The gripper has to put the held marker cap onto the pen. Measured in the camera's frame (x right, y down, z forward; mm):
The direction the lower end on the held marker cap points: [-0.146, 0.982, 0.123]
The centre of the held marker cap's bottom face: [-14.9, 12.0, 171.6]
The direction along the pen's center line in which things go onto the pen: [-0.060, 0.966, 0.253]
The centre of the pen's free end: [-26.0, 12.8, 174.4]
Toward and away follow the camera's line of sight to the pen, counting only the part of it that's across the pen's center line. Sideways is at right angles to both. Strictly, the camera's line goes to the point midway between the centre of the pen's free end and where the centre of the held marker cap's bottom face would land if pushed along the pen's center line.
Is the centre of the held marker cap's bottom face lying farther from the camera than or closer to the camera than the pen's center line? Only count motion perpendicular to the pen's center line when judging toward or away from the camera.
closer

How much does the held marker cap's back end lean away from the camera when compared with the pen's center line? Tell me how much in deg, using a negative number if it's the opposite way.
7

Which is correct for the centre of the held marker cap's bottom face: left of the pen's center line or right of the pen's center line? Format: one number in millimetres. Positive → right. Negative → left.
11

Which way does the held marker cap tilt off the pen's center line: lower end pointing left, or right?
left
